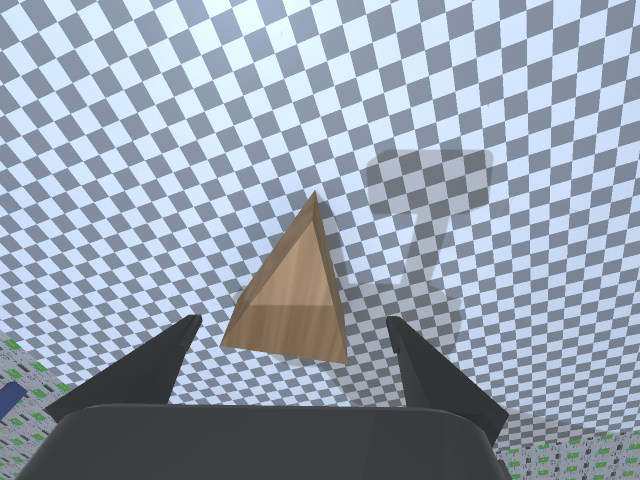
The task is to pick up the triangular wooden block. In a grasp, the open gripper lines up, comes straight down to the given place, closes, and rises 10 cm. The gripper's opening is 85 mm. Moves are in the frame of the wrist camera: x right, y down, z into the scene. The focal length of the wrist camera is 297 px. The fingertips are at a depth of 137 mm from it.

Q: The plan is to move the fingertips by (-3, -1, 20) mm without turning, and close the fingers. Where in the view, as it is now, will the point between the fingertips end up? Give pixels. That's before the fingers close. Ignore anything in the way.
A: (292, 306)

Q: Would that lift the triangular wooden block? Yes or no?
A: Yes

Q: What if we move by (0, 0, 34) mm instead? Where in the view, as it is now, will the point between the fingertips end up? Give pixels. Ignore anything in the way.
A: (298, 302)

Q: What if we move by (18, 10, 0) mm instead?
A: (333, 340)

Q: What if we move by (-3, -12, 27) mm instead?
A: (293, 284)

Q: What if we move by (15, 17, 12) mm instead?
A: (325, 345)

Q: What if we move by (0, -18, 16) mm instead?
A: (296, 274)

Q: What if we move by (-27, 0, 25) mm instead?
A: (248, 305)

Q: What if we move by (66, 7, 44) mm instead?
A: (408, 310)

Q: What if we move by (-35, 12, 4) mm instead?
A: (219, 340)
